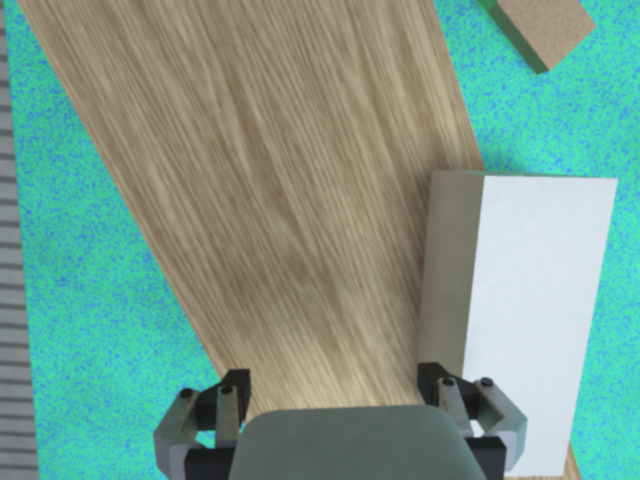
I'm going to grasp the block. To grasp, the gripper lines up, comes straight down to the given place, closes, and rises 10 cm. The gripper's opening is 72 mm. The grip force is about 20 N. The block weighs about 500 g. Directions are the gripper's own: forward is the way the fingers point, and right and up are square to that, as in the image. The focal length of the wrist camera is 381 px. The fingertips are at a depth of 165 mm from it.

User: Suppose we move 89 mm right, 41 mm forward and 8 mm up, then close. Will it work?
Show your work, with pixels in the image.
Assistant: Open fingertips: (427, 316) and (557, 312)
Their height above the table: 34 mm
Way in: clear.
The fingers overlap it by 33 mm from their tips.
Width at the pads: 58 mm
Once gripped, the pads press on it head-on.
Weight: about 500 g
Center of mass: (492, 311), 3 mm horizontally from the middle of where it's gripped
The pads can hold that.
Answer: Yes
